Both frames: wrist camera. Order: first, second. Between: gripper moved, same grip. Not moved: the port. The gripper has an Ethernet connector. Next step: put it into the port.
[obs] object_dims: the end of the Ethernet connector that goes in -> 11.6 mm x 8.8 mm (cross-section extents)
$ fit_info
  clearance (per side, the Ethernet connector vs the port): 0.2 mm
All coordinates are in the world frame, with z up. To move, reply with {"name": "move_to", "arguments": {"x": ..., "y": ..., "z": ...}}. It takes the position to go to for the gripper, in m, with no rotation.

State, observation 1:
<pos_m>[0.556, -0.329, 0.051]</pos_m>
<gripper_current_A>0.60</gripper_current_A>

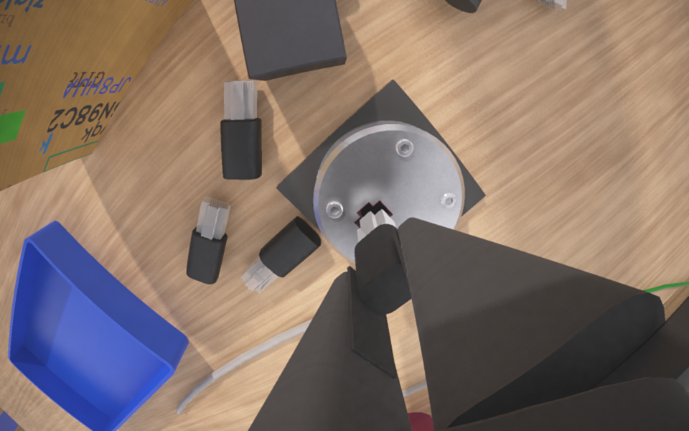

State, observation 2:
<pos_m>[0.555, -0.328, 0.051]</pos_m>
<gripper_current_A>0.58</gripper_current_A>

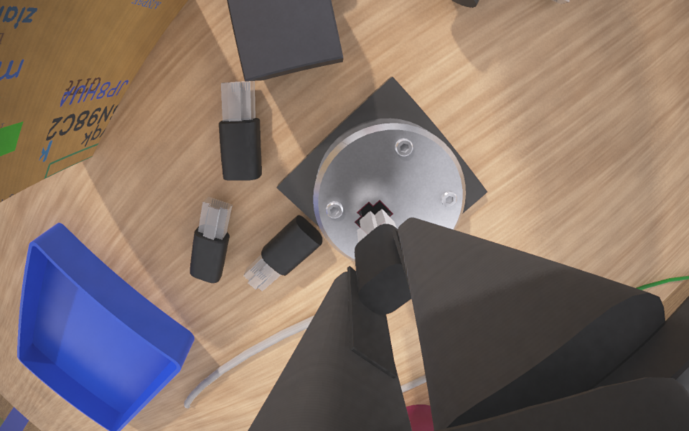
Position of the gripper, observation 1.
[0.556, -0.329, 0.051]
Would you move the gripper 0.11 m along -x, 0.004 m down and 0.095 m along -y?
{"name": "move_to", "arguments": {"x": 0.445, "y": -0.423, "z": 0.047}}
